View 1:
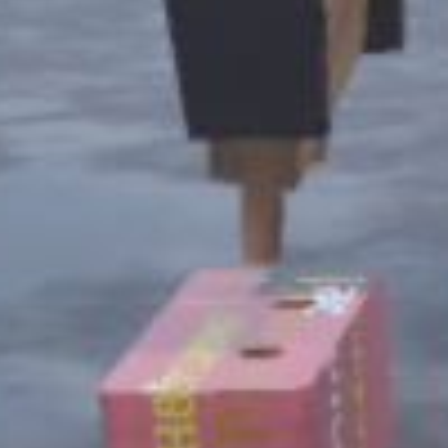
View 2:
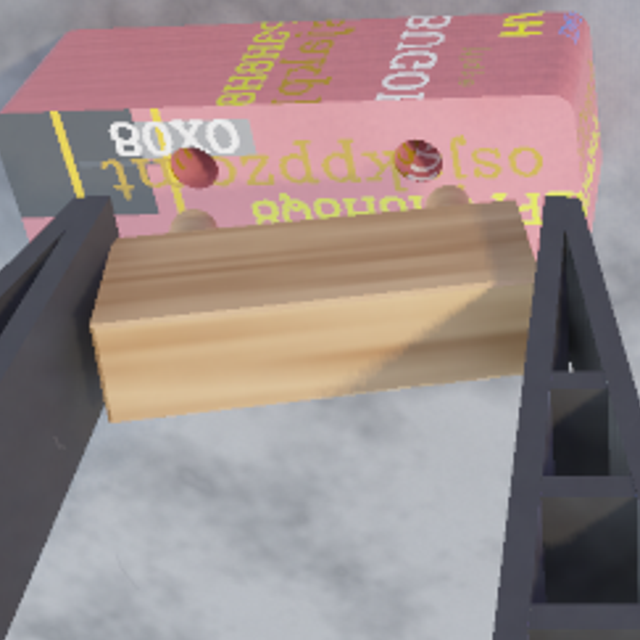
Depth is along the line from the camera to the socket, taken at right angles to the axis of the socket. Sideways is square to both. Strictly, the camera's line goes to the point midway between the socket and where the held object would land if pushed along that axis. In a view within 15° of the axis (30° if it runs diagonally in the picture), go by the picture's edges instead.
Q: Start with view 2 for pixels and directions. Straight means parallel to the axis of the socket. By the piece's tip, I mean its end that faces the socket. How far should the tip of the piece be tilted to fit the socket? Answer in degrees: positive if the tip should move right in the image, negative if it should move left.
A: +9°
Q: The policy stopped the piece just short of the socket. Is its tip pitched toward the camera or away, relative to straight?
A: Its tip is pitched away from the camera.
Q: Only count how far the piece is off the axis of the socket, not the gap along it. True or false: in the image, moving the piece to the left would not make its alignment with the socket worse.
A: True
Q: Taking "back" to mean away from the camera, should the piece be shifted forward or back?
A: back
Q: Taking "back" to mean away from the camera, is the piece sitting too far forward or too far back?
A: too far forward
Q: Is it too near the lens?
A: Yes
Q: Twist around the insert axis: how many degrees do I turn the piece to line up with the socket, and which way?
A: 3°, counterclockwise
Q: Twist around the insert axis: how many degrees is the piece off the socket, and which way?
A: 3°, clockwise
